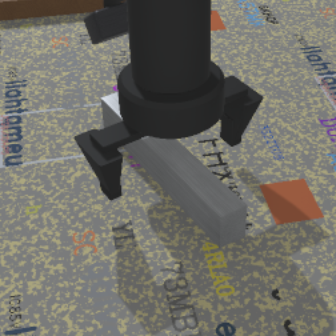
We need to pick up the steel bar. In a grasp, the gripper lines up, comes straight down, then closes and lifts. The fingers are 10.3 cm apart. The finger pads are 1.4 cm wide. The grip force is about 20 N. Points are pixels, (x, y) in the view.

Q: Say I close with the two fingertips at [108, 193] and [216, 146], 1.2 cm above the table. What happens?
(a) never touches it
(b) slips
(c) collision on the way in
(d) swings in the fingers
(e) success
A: e
